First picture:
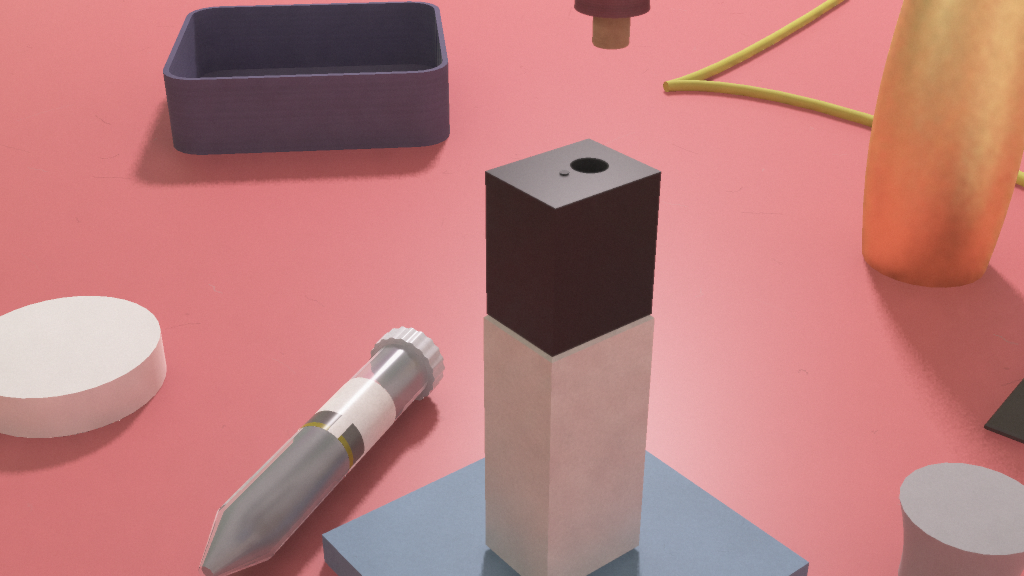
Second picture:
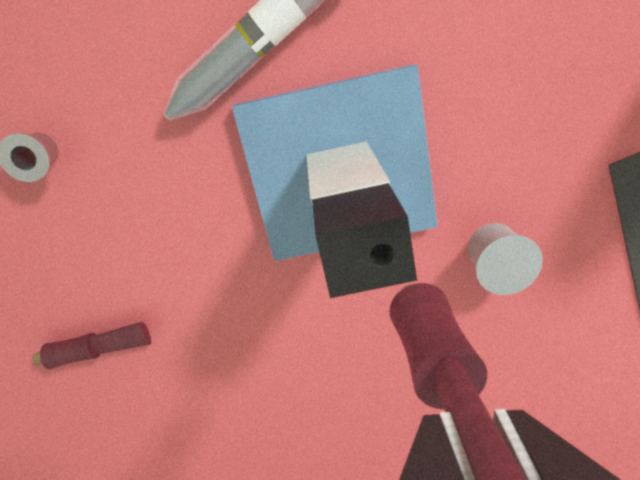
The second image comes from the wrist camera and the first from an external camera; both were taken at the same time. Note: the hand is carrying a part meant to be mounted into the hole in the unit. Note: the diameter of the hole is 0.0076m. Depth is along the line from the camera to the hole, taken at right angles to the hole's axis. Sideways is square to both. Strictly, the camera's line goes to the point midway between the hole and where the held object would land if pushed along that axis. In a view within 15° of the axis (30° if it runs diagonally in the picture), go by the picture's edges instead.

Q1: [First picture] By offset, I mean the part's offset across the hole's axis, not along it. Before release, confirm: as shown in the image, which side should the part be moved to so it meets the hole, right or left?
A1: Left

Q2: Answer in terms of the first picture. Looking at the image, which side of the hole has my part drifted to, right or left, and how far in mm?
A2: Right, 3 mm

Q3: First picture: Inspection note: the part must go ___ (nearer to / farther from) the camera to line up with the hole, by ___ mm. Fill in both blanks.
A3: Nearer to, 2 mm

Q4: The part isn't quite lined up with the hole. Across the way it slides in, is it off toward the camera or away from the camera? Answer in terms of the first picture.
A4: away
